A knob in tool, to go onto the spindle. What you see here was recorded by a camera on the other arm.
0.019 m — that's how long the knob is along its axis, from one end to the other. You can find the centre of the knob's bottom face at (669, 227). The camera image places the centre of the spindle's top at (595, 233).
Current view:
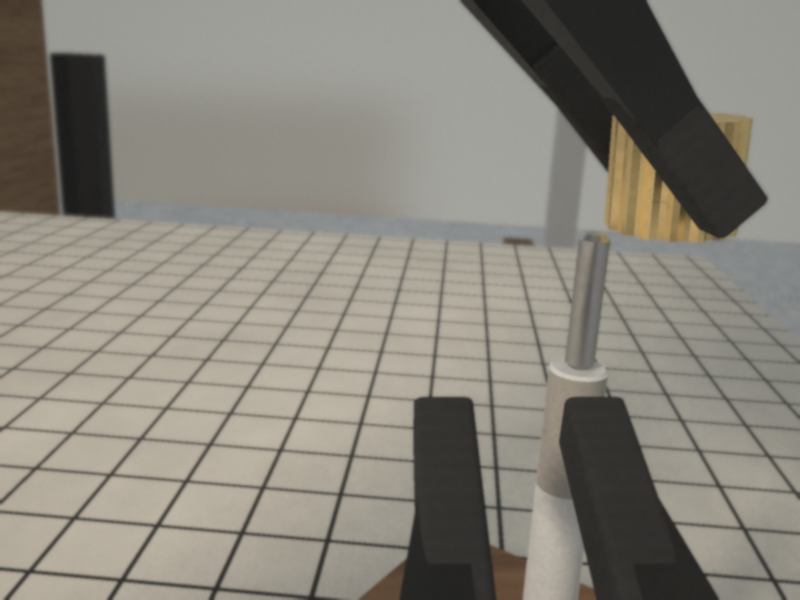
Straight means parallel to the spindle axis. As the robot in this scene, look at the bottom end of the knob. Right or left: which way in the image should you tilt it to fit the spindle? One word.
left
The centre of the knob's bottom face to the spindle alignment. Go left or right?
Left
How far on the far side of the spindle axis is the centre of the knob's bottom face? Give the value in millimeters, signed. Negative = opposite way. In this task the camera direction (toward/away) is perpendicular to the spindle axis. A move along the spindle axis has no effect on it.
8.5
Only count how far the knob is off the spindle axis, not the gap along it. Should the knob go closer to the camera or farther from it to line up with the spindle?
Closer
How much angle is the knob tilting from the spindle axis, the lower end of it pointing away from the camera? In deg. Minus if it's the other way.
1.3
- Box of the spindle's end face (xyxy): [585, 231, 605, 235]
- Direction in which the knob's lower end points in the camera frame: [0.00, 0.95, 0.31]
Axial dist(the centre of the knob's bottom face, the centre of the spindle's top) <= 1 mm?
Yes
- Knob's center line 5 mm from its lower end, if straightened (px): (674, 198)
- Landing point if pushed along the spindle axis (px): (669, 231)
